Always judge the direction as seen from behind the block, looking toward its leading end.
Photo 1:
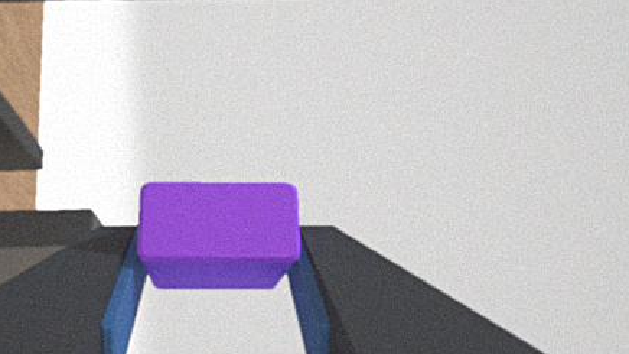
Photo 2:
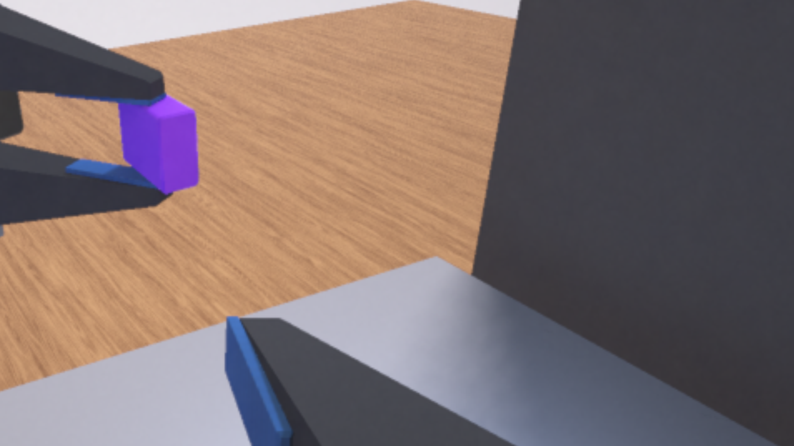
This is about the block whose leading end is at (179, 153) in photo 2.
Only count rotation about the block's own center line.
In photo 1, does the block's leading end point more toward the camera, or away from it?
Away
